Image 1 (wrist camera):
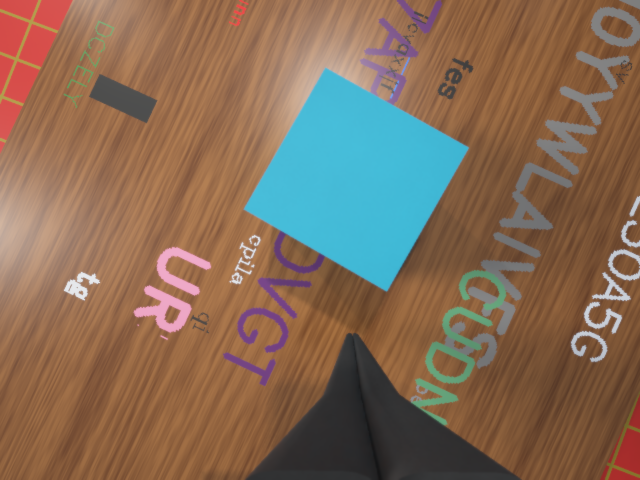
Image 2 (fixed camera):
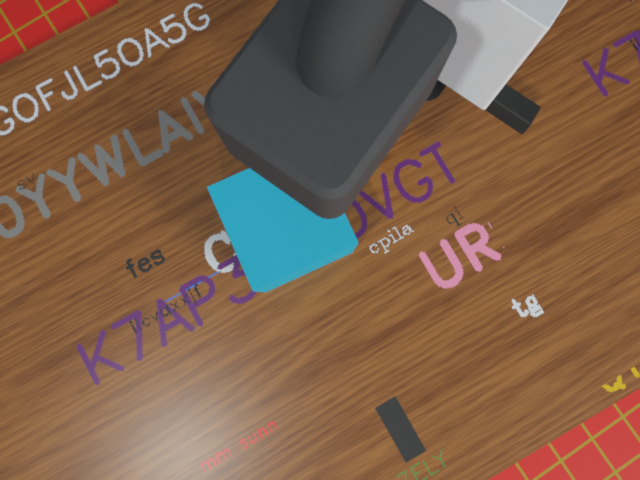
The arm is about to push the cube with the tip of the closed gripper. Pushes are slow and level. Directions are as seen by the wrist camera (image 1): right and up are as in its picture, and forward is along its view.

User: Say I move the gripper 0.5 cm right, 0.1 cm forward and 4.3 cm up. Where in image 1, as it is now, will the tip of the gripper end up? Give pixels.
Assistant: (364, 218)

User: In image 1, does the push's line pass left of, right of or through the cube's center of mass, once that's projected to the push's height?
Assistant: Right of it

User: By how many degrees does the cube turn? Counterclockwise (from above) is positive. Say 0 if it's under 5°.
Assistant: 20
